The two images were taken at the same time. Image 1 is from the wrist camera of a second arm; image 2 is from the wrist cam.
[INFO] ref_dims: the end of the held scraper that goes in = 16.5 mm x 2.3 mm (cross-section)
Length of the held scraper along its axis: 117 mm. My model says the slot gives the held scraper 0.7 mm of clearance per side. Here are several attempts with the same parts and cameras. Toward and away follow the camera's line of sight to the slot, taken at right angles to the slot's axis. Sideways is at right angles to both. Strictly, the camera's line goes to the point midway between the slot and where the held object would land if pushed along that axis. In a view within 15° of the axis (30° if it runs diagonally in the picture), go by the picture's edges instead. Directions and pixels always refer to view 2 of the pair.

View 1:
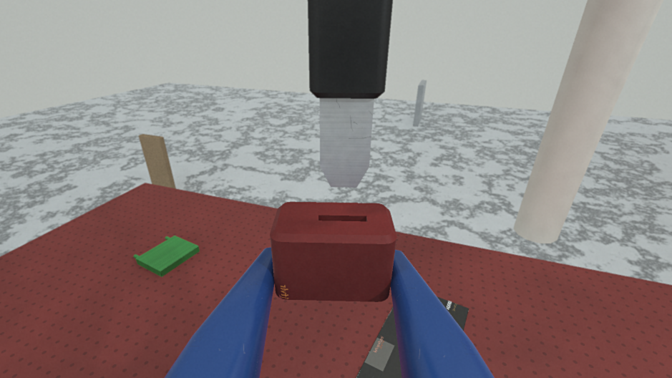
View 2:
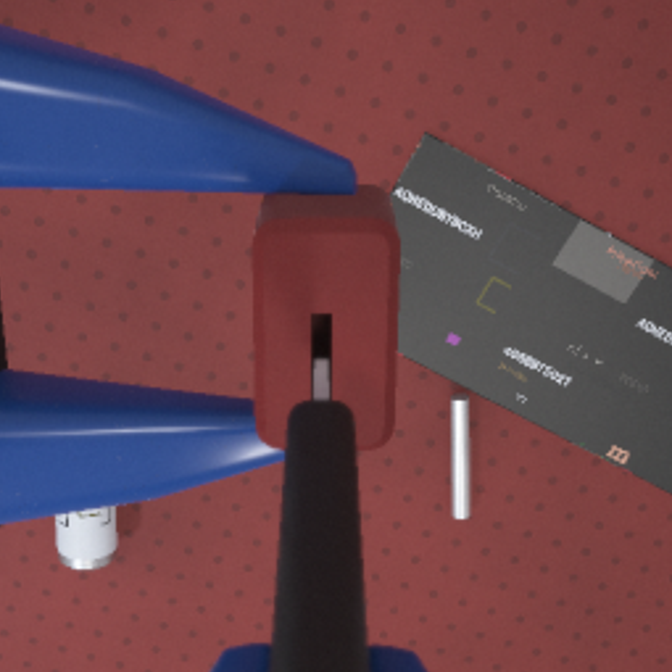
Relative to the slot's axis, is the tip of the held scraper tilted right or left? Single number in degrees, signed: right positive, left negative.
0
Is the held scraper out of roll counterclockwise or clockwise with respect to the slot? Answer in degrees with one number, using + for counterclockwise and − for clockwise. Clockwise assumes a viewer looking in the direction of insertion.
0
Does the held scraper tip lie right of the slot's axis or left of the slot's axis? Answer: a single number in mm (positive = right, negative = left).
0.0
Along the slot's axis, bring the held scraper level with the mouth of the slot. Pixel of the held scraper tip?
(321, 360)

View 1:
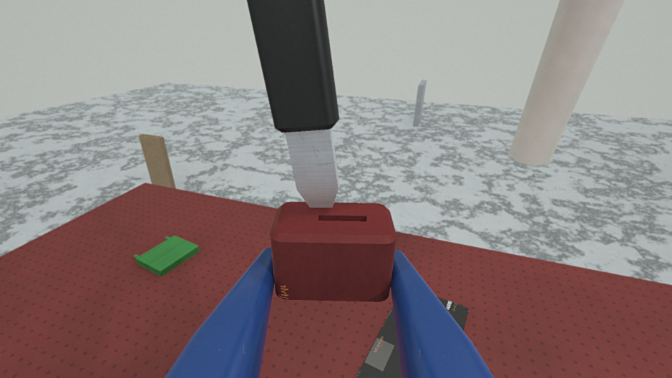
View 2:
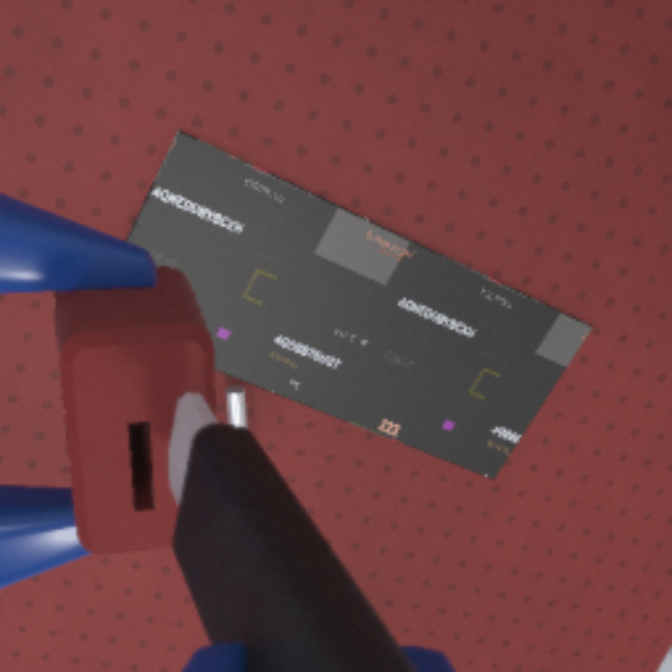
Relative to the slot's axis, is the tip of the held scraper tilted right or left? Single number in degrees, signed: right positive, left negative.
-4
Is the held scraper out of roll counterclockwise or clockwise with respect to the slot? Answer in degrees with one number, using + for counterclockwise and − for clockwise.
-14
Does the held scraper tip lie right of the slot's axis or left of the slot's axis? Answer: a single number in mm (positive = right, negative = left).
7.7
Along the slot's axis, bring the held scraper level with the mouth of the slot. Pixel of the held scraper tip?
(176, 422)

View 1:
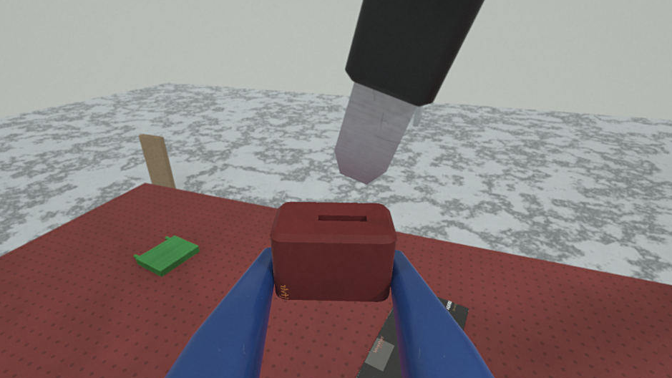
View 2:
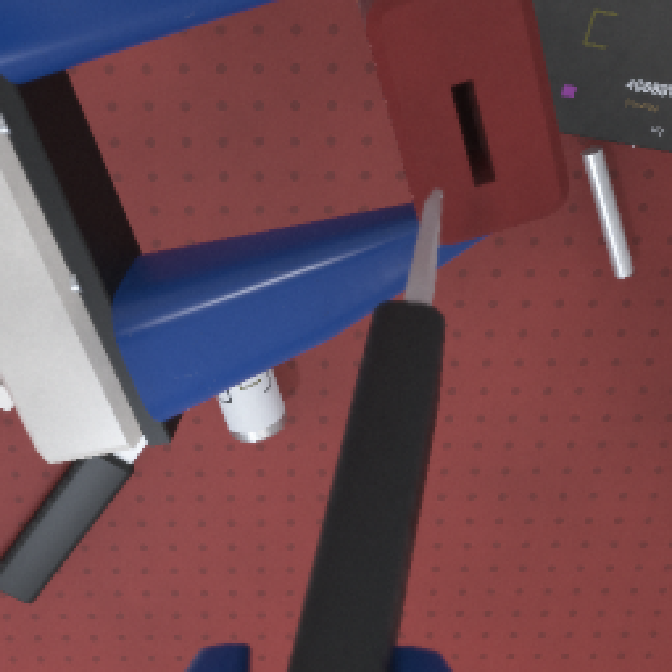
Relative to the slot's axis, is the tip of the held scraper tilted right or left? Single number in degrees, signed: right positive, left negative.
19
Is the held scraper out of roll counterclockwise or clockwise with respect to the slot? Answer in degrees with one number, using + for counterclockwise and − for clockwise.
-17
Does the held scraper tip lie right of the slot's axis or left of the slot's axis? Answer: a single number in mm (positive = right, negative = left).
-9.8
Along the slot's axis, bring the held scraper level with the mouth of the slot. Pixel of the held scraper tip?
(422, 167)
